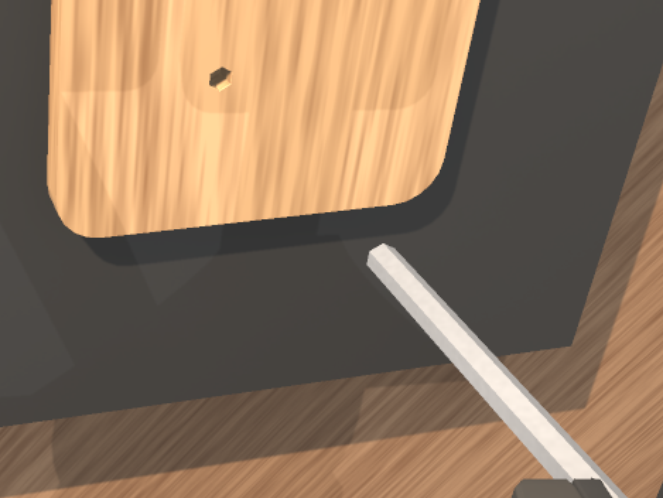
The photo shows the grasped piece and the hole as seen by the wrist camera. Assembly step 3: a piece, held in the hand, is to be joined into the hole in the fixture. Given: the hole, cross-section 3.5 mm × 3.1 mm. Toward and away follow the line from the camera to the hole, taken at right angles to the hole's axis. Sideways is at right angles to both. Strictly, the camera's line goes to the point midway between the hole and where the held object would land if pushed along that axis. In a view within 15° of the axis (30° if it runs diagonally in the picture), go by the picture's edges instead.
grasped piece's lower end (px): (379, 255)
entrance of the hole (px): (220, 79)
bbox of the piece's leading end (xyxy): [366, 242, 393, 267]
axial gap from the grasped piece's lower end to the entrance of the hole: 44.2 mm
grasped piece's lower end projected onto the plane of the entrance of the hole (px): (221, 79)
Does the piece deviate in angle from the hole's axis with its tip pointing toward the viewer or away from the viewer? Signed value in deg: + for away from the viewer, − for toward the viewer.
0
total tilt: 0°
